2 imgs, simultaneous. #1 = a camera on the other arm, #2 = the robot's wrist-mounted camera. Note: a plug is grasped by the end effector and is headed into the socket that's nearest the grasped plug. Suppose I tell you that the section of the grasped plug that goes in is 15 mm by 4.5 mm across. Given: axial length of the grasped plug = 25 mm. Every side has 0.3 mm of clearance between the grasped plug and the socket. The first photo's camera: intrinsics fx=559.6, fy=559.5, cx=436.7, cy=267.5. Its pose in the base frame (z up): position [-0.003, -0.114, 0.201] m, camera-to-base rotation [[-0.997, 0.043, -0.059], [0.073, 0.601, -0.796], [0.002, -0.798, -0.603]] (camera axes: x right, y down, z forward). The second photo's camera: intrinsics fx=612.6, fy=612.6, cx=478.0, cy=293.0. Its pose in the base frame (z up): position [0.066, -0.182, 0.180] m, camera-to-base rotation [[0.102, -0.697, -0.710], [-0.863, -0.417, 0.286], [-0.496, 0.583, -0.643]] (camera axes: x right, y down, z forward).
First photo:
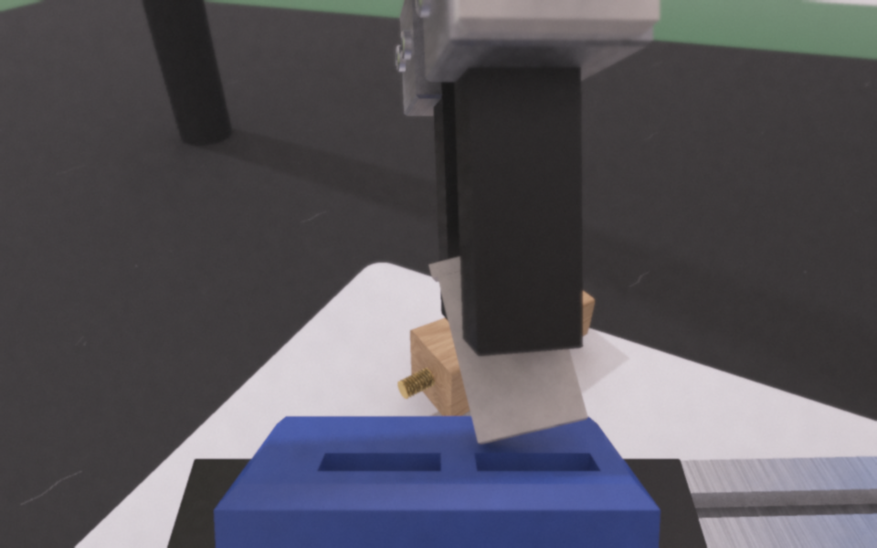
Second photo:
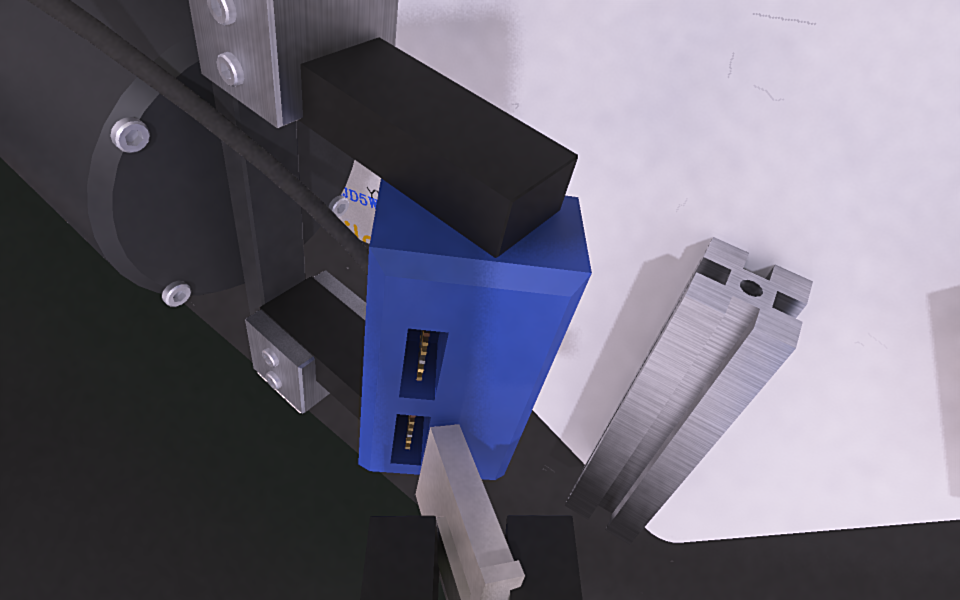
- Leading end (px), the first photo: (532, 429)
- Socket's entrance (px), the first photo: (535, 461)
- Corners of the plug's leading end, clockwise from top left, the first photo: (479, 439), (583, 415), (588, 419), (478, 445)
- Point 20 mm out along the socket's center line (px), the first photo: (538, 310)
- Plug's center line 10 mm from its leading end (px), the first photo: (513, 358)
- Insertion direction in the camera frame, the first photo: [0.00, 0.99, 0.12]
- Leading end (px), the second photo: (436, 459)
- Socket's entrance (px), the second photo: (409, 441)
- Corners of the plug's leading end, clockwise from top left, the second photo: (429, 425), (458, 422), (441, 489), (415, 492)
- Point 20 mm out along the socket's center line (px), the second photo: (398, 576)
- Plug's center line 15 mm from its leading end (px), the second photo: (465, 544)
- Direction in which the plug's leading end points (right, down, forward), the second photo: [-0.31, -0.56, 0.77]
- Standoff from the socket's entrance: 2.5 mm
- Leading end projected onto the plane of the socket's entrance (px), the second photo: (436, 444)
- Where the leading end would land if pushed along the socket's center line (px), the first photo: (532, 447)

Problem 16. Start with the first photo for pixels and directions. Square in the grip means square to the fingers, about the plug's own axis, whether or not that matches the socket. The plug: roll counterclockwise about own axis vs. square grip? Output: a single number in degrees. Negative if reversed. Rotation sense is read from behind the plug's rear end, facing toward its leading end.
-12

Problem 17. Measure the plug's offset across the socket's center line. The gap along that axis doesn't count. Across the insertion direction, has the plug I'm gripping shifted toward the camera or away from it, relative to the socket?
It has shifted away from the camera.

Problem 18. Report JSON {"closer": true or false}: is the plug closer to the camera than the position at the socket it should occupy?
{"closer": false}

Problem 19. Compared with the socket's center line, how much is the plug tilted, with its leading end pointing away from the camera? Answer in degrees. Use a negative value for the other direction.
-14

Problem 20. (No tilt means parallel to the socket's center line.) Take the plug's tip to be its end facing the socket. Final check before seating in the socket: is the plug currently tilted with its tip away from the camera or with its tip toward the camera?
It is tilted with its tip 14° toward the camera.

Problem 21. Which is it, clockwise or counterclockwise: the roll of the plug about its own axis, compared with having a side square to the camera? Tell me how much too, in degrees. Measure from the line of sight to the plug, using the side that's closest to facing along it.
1° counterclockwise

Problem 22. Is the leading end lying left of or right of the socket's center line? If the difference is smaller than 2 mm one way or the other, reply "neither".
neither

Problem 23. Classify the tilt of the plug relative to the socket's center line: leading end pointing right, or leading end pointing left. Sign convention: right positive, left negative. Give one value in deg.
16

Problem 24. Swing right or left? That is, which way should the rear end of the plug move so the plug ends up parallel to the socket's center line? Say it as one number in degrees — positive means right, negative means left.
16

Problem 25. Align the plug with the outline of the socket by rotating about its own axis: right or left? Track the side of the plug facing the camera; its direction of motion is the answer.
Right
